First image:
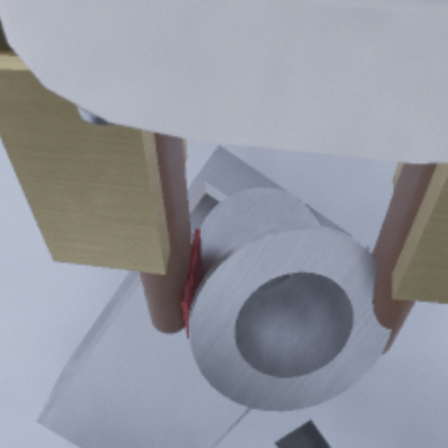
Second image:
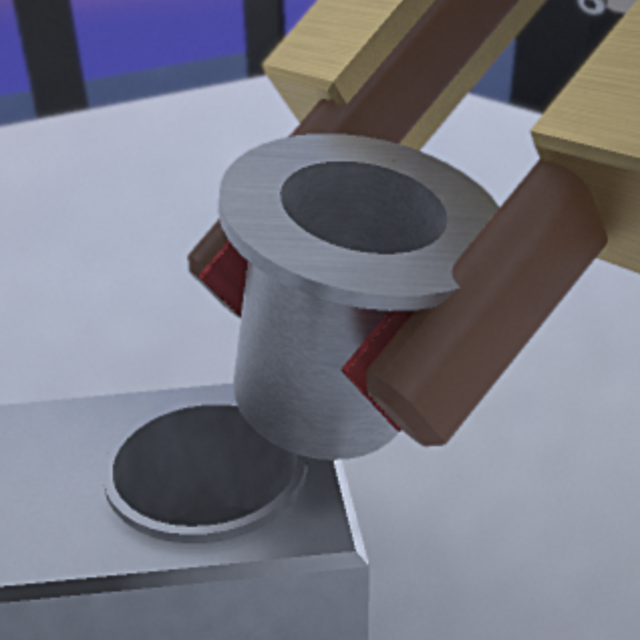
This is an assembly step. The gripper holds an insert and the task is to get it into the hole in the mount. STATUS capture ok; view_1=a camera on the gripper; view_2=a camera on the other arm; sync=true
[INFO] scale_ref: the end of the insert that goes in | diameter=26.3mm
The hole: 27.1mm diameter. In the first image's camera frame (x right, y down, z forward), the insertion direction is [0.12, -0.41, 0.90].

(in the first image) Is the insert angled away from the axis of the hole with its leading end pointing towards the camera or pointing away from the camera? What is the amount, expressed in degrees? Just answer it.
away, 3°
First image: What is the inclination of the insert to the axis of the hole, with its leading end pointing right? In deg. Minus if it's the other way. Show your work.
Leading end at (258, 247)
30 mm back along its center line: (291, 318)
If it were straight, that would be at (247, 322)
The difference has a component of 42.7 px right
At about 5.84 px/mm, that's 42.7 / 5.84 = 7.3 mm
Its tail end leans asin(7.3 / 30) = 14° that way, so its leading end points left
So: -14
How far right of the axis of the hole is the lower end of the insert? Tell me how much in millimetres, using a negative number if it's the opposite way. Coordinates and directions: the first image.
2.4
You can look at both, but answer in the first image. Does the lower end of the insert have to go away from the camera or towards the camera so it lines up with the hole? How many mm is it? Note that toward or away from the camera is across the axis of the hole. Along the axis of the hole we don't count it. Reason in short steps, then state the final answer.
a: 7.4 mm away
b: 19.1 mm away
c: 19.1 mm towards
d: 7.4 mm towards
The first image: leading end at (258, 247), hole at (237, 309)
The second image: leading end at (319, 391), hole at (204, 459)
Let g be the gap along the axis, d the offset away from the first image's camera, and s the offset to the right in the first image
s ≈ 2.4 mm
In the first image it looks -13.5 mm out along the axis: 0.51 g + 0.86 d - 0.01 s = -13.5
In the second image it looks 7.8 mm out along the axis: 0.77 g - 0.25 d - 0.59 s = 7.8
Solving: g = 5.8 mm, d = -19.1 mm
So: b
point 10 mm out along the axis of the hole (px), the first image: (233, 332)
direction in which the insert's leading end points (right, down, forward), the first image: [-0.13, -0.39, 0.91]
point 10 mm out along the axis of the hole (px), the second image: (197, 404)
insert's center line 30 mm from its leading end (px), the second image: (359, 223)
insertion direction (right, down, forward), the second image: [0.07, 0.85, 0.52]
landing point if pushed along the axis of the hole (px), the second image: (320, 421)
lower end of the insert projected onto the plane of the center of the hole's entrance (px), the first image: (260, 235)
